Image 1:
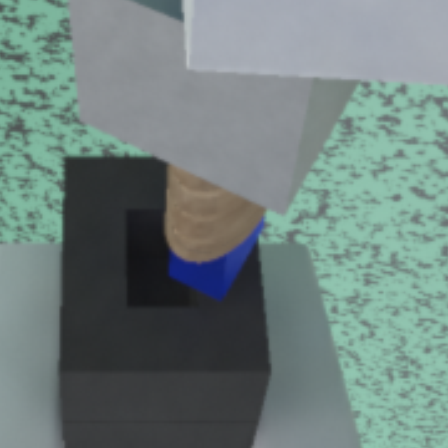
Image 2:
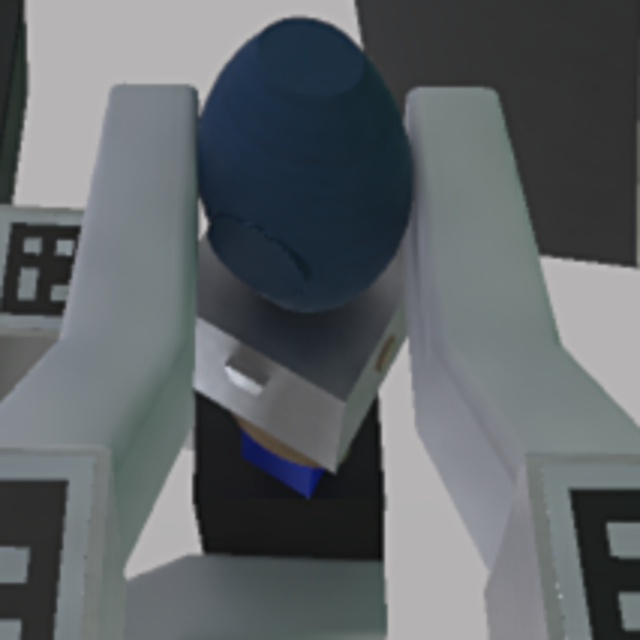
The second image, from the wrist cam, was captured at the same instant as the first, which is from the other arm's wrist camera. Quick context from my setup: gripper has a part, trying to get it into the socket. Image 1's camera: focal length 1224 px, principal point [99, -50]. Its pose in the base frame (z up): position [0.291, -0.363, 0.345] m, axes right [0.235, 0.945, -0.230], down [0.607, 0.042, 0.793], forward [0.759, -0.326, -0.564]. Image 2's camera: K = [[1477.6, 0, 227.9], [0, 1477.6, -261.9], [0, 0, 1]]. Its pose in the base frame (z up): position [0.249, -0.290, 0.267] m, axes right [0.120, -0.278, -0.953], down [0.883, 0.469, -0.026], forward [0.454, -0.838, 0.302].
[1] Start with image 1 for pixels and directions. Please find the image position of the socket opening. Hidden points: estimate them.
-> [160, 257]
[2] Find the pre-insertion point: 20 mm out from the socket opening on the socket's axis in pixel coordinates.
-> [171, 120]
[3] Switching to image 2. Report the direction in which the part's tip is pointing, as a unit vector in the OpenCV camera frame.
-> [0.00, 0.76, 0.65]
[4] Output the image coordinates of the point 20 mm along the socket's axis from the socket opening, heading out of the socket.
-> [279, 324]
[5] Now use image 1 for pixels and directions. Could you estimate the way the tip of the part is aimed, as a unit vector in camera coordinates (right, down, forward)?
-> [0.01, 0.72, 0.69]
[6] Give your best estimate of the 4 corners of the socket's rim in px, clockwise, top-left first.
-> [125, 209], [193, 209], [198, 307], [126, 307]
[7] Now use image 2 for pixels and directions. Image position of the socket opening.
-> [287, 417]
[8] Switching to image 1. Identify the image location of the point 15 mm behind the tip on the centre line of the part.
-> [228, 143]
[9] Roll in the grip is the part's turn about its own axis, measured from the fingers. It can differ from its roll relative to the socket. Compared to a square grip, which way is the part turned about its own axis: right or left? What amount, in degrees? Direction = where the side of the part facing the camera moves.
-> 30.5° left
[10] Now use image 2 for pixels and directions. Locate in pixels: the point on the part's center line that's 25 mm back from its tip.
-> [293, 339]
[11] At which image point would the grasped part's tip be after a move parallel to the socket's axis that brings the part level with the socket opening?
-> [286, 461]
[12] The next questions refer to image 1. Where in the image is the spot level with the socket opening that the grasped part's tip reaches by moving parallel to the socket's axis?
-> [215, 258]
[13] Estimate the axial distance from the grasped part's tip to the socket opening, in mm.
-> 0.8
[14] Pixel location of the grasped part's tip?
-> [216, 253]
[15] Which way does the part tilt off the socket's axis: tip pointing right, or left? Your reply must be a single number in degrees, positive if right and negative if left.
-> 1.0
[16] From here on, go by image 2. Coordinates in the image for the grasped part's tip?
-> [286, 458]
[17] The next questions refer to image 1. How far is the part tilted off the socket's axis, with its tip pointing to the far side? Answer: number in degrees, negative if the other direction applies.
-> -3.6
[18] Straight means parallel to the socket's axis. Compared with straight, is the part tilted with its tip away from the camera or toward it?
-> It's tilted with its tip toward the camera.
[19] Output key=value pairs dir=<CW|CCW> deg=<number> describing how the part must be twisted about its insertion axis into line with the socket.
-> dir=CCW deg=30.5
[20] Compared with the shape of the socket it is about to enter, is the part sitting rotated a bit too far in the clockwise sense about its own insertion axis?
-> Yes
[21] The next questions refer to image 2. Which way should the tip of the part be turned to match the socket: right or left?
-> Right
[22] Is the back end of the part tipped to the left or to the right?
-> right
